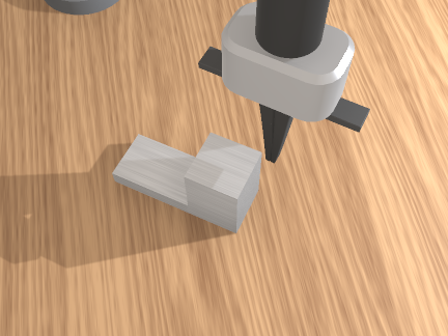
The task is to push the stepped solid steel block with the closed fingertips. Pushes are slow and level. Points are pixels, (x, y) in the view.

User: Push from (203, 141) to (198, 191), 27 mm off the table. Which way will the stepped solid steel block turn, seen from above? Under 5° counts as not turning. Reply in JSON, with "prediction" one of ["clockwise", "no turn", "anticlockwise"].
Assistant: {"prediction": "no turn"}
